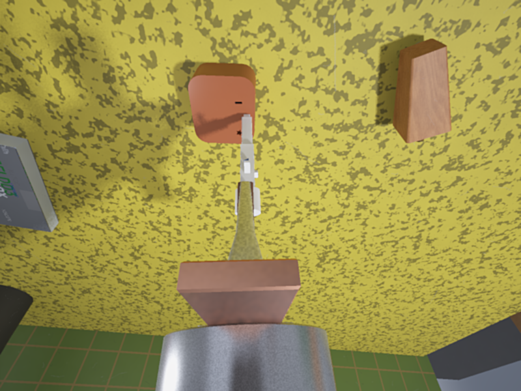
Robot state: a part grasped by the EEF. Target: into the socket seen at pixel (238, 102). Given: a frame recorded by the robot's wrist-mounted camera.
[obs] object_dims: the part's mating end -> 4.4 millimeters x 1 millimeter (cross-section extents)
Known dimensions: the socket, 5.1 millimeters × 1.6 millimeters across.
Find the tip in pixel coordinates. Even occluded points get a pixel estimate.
(246, 114)
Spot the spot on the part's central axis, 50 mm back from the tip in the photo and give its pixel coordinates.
(247, 171)
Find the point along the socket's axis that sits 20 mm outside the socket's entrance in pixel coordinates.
(236, 116)
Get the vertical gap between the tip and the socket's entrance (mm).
1 mm
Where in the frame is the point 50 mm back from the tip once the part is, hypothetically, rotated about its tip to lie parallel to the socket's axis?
(242, 157)
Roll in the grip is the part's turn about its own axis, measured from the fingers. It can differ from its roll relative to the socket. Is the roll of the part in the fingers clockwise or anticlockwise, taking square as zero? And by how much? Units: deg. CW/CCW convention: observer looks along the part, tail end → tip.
Hard to tell from this view: probably between 5° clockwise and 31° anticlockwise. I'd look again from closer, or from another side.
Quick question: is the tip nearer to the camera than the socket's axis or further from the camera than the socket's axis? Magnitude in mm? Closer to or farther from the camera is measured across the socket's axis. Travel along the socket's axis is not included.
further, 7 mm
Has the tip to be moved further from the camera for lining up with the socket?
no
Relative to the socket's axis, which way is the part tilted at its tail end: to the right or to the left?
right
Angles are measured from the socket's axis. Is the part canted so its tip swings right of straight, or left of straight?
Left
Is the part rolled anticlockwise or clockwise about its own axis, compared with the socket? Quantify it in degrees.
Hard to tell from this view: probably between 16° clockwise and 21° anticlockwise. A closer look or another angle would help.
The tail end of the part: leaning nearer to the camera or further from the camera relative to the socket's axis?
further
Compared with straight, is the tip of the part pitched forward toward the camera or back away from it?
The tip is pitched forward toward the camera.
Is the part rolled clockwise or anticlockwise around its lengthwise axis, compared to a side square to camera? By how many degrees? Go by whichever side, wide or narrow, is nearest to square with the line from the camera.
Can't tell exactly from this view: probably between 28° clockwise and 8° anticlockwise. A closer look or another angle would help.
